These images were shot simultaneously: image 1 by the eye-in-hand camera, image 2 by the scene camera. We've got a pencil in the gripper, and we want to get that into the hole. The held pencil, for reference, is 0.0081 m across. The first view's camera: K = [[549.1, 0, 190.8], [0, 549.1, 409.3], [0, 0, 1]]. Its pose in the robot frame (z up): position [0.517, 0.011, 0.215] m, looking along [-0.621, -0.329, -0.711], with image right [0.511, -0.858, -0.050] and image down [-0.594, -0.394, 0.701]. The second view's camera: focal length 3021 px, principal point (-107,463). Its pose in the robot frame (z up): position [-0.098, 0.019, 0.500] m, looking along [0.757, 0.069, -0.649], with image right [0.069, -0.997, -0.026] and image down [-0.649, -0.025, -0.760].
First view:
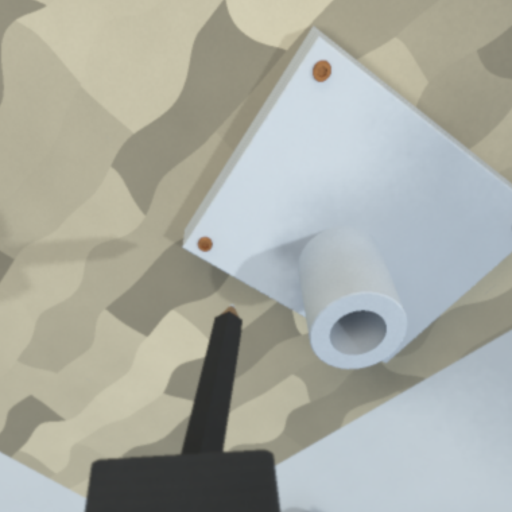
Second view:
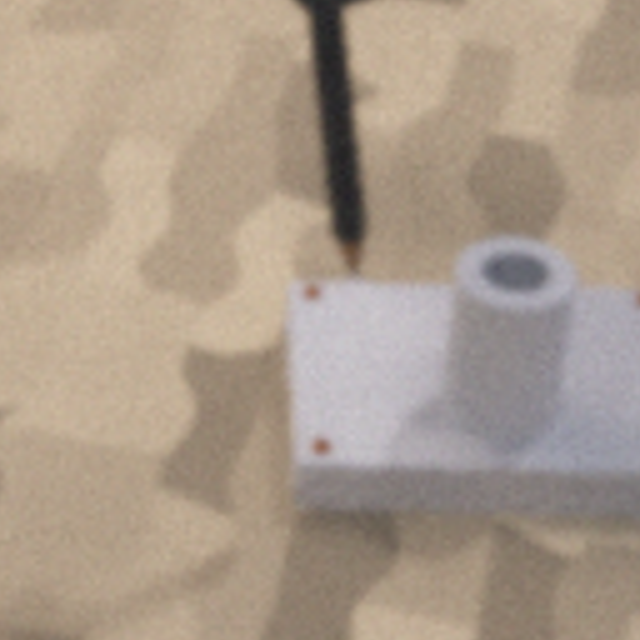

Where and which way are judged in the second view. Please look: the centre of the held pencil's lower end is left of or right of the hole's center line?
left

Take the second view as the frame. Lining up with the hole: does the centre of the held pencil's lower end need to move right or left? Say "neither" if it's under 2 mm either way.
right

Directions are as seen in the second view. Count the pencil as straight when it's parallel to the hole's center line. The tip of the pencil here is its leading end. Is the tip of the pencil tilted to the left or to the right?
The tip is tilted to the right.

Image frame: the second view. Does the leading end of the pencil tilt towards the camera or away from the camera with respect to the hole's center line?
towards

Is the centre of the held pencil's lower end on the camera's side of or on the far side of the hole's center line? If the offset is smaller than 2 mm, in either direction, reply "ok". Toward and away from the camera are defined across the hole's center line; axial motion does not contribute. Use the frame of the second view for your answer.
camera's side

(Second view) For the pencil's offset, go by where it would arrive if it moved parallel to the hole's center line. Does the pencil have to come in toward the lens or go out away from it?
out
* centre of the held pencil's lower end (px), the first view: (232,305)
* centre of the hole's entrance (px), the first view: (357,333)
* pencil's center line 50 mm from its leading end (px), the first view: (210,413)
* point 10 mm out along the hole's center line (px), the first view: (364,355)
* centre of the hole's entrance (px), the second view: (516,272)
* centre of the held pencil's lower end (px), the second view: (355,281)
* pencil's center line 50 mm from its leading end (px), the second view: (333,86)
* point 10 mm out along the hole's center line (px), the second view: (521,236)
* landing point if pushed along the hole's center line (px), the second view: (354,294)
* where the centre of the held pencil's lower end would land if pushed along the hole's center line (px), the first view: (232,298)
